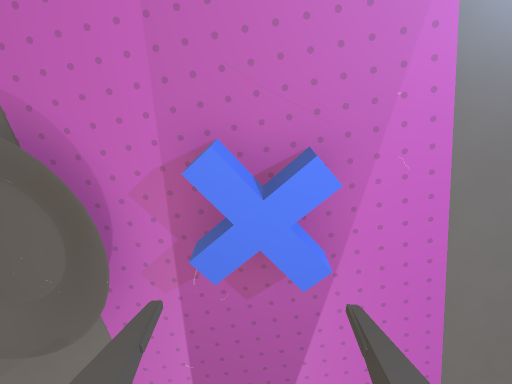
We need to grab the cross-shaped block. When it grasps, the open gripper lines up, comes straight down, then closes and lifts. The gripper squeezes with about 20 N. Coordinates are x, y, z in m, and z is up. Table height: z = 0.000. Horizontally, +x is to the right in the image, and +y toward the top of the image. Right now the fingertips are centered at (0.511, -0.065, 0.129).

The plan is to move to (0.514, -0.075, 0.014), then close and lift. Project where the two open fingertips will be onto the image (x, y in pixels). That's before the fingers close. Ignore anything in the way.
(212, 211) and (307, 213)

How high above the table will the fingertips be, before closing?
0.014 m

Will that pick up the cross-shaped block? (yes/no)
yes

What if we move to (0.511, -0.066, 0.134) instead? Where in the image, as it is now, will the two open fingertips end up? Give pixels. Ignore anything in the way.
(159, 313) and (349, 316)

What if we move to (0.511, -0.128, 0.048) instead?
(205, 293) and (306, 295)

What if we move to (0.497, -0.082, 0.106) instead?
(153, 297) and (302, 299)

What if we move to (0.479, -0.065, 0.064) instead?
(145, 229) and (265, 231)

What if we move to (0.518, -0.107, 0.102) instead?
(198, 328) and (336, 331)

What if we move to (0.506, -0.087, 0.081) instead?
(184, 276) and (311, 279)

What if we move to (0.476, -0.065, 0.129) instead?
(79, 303) and (261, 306)

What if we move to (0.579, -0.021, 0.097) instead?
(318, 179) and (481, 182)
